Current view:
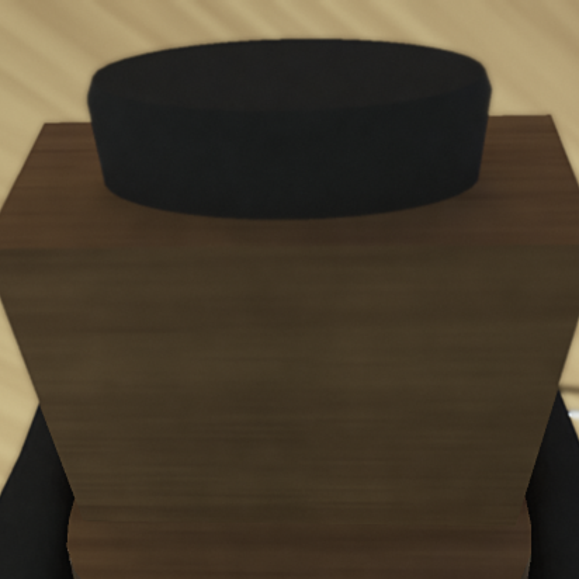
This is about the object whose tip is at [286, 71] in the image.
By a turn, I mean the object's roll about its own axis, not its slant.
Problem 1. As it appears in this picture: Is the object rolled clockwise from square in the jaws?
Yes
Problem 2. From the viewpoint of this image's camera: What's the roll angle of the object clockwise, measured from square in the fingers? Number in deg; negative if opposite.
2
